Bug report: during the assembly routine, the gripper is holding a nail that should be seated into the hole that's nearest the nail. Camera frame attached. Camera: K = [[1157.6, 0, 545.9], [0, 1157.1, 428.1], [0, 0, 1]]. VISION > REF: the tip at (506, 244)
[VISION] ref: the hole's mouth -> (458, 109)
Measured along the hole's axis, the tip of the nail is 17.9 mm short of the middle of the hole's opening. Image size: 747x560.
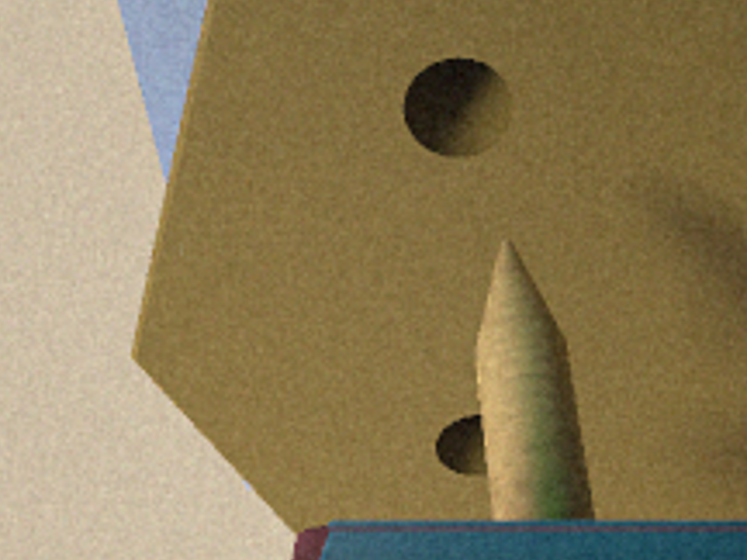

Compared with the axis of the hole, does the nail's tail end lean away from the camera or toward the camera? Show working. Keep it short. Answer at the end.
Tip at (506, 244)
10 mm back along its center line: (524, 372)
If it were straight, that would be at (523, 343)
The difference has a component of 32.5 px away from the camera
At about 12.84 px/mm, that's 32.5 / 12.84 = 2.5 mm
Its tail end leans asin(2.5 / 10) = 14° that way, so its tip points toward the camera
So: away

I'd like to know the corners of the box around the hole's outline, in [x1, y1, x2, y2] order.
[403, 57, 512, 157]

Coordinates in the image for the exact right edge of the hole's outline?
(512, 101)

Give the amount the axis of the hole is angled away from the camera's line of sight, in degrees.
29 degrees

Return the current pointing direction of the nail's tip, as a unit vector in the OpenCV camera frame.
[-0.12, -0.85, 0.51]

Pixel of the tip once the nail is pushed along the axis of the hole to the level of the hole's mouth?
(483, 107)
